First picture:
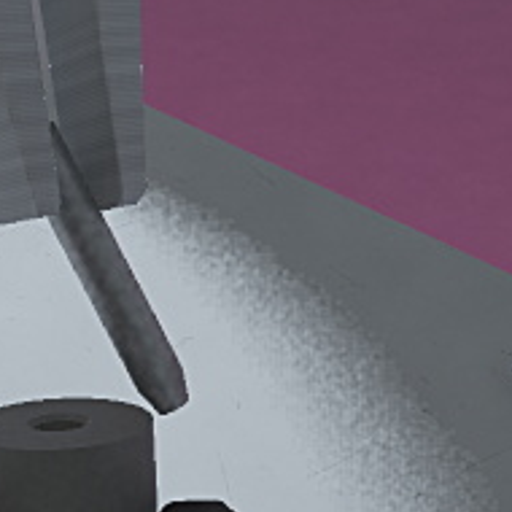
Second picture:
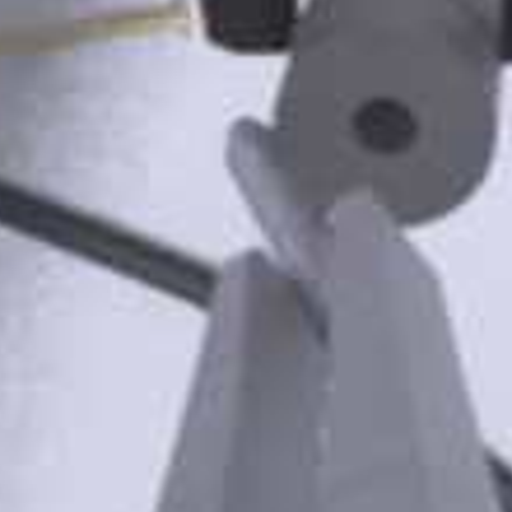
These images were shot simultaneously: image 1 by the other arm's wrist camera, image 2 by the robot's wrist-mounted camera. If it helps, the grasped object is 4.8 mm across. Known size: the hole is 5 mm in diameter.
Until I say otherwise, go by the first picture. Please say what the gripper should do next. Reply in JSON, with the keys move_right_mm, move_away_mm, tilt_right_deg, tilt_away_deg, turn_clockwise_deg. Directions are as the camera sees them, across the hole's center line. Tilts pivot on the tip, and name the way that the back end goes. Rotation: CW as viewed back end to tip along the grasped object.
{"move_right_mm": -10.9, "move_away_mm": -0.6, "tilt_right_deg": 25, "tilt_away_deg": -2, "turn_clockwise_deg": 0}
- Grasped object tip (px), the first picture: (174, 406)
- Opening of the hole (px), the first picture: (58, 422)
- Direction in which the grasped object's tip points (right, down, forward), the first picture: [0.46, 0.89, 0.01]
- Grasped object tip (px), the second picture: (244, 134)
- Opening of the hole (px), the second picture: (384, 130)
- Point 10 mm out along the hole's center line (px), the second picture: (371, 194)
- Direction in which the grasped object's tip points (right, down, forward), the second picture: [-0.32, -0.35, 0.88]
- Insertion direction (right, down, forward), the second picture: [0.10, -0.34, 0.94]
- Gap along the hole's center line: 0.8 mm
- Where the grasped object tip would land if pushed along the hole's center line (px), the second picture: (246, 129)
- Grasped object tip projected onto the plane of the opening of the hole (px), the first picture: (174, 415)
